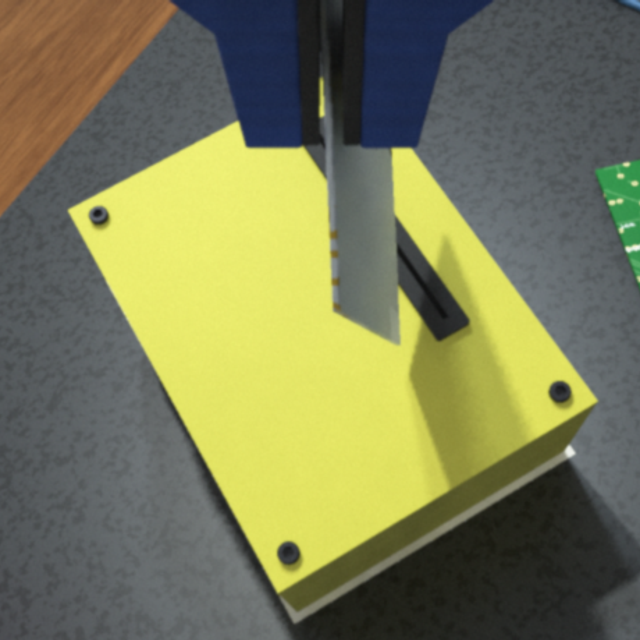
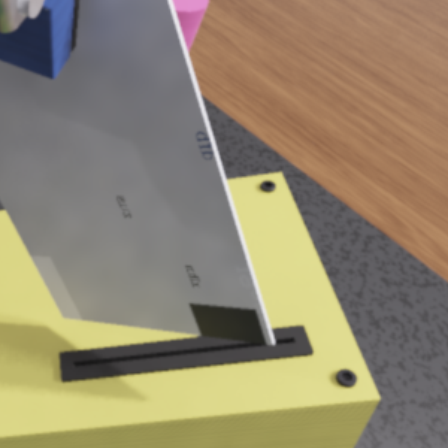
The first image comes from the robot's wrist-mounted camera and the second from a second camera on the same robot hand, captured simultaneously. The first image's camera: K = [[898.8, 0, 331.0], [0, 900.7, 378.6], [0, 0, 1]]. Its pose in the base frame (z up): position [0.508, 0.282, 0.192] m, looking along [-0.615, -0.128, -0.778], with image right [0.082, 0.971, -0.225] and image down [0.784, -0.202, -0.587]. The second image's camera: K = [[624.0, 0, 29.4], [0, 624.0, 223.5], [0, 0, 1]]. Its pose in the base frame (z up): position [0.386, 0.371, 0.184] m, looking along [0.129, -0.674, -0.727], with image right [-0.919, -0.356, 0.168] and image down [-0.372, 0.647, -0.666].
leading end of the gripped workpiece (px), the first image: (392, 214)
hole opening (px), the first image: (378, 221)
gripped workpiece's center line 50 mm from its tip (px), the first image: (364, 151)
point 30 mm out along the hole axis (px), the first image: (376, 140)
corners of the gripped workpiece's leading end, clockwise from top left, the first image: (384, 89), (389, 89), (400, 338), (396, 339)
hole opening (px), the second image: (182, 352)
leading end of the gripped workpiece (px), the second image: (156, 329)
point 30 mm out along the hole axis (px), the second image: (184, 280)
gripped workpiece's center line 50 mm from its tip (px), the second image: (80, 153)
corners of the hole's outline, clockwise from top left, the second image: (76, 361), (289, 338), (291, 342), (77, 366)
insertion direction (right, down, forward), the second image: [0.16, 0.66, 0.73]
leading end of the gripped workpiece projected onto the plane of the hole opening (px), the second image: (157, 354)
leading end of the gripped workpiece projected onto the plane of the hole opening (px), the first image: (392, 242)

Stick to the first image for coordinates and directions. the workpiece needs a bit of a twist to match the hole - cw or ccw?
ccw

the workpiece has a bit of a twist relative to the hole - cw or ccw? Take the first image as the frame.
cw

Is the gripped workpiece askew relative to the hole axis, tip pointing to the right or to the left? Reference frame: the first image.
right

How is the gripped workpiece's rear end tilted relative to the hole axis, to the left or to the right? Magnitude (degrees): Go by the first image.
left, 5 deg

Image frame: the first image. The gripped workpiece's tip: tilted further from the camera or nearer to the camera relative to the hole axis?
further

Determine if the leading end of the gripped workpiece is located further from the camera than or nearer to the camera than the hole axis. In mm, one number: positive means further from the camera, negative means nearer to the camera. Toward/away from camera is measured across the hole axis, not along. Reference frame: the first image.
-5.2

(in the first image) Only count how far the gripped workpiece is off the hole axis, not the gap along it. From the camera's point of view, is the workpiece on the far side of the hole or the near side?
The near side
